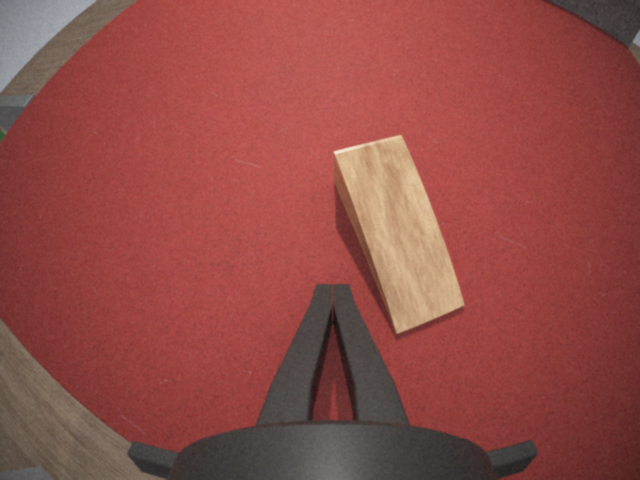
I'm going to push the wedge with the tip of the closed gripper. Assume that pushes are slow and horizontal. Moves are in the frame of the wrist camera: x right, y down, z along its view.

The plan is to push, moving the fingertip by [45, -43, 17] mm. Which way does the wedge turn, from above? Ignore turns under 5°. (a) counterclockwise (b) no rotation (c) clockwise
a
